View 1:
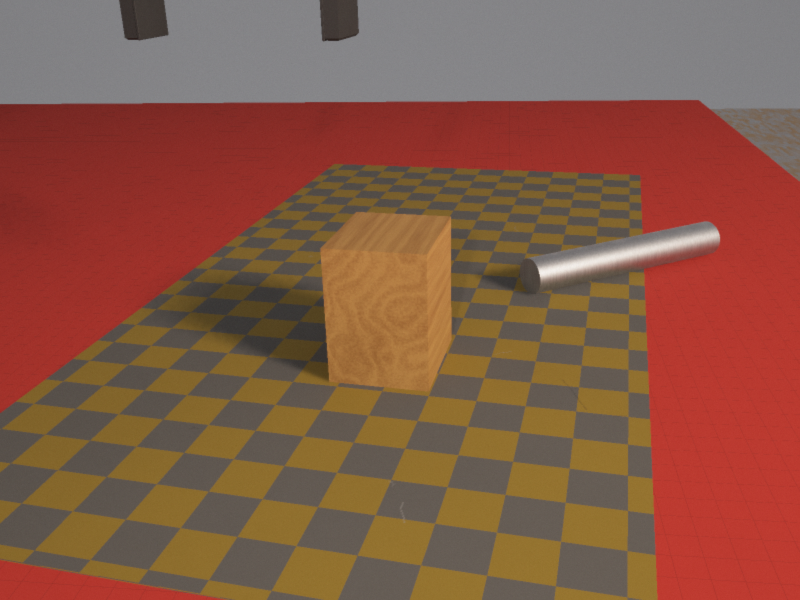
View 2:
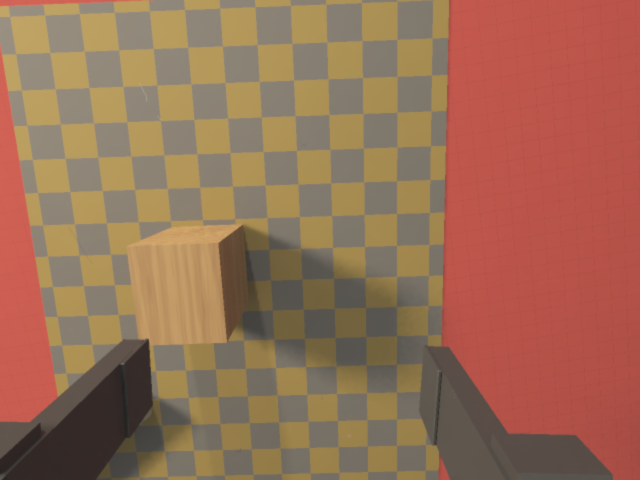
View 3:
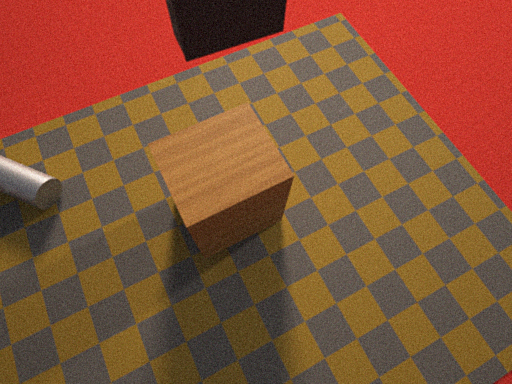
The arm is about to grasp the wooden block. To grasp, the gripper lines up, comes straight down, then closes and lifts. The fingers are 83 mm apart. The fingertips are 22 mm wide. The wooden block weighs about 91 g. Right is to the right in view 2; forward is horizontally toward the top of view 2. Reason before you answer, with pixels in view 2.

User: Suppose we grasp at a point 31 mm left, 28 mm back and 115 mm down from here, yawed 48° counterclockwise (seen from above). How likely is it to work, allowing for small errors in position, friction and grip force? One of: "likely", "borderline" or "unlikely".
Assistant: Open fingertips: [207, 367] and [299, 271]
Their height above the table: 30 mm
Way in: clear.
The fingers overlap it by 33 mm from their tips.
They meet a corner or a slope.
That's too steep for friction to hold.
Answer: unlikely
